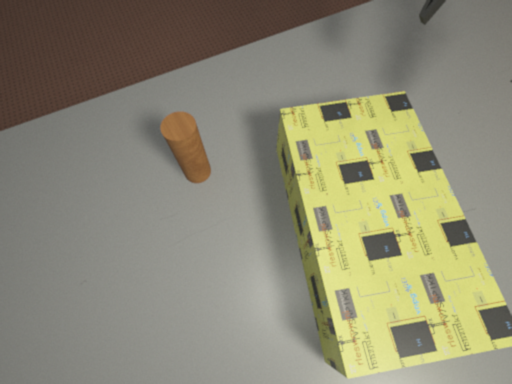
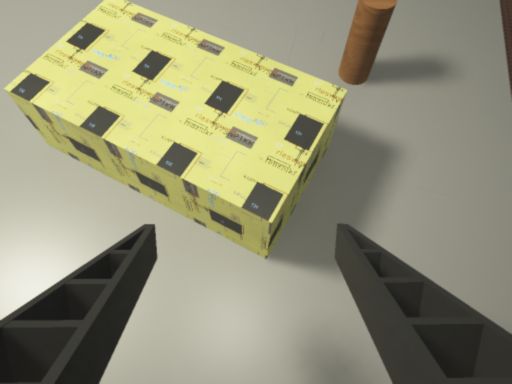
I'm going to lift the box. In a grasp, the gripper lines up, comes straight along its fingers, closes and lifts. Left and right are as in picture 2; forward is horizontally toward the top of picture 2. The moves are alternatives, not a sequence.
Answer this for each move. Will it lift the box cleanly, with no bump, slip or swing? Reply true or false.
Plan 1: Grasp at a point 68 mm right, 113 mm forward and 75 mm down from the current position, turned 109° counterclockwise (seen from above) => false
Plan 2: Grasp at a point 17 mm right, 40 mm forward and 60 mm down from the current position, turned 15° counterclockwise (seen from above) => false
